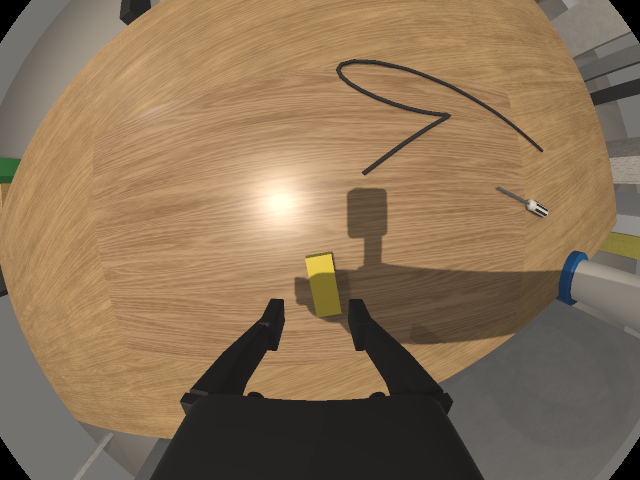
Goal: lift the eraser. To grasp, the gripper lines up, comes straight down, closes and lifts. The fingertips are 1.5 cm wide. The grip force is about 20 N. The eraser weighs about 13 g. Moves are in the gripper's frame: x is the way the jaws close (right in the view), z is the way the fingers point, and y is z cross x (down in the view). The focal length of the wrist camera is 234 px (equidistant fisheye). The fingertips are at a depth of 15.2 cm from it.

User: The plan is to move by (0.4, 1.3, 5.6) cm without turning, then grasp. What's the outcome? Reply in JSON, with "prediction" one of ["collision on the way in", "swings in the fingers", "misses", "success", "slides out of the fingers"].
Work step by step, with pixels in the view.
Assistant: Open fingertips: (296, 298) and (343, 298)
Their height above the table: 0.7 cm
Way in: clear.
The fingers overlap it by 0.5 cm from their tips.
Width at the pads: 2.3 cm
Once gripped, the pads press on it head-on.
Weight: about 13 g
Center of mass: (323, 284), 1.3 cm horizontally from the middle of where it's gripped
The pads can hold that.
Answer: {"prediction": "success"}

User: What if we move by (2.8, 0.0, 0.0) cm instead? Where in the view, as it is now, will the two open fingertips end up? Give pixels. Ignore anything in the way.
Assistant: (326, 311) and (388, 309)

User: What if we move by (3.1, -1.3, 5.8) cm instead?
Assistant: (326, 270) and (374, 269)

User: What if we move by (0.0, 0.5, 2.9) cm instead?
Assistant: (289, 301) and (343, 301)

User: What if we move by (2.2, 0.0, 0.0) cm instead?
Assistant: (316, 311) and (379, 310)
